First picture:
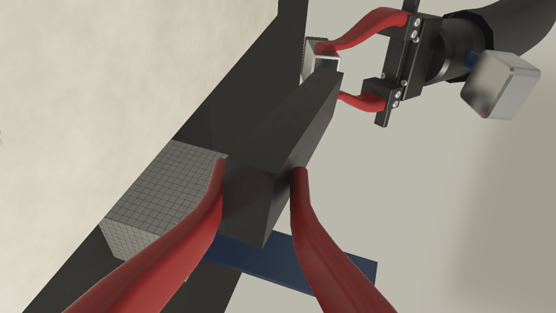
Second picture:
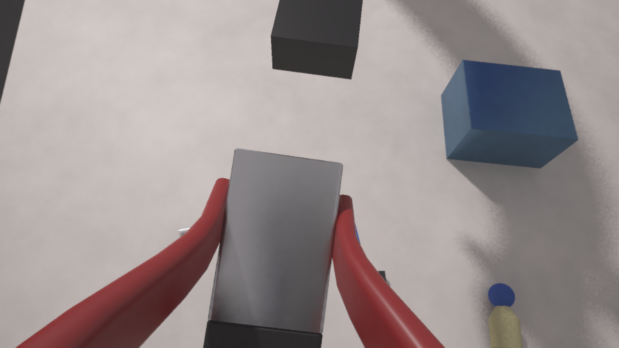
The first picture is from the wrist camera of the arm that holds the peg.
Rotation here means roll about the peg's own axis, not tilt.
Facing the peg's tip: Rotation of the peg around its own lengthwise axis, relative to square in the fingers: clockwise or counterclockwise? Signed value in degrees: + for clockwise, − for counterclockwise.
-3.3

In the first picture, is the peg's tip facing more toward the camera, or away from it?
away

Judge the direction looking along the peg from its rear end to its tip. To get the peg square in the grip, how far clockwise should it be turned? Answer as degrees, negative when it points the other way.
-3.3

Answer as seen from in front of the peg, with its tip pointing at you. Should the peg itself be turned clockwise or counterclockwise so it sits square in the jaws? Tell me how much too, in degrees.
clockwise, 3.3 deg
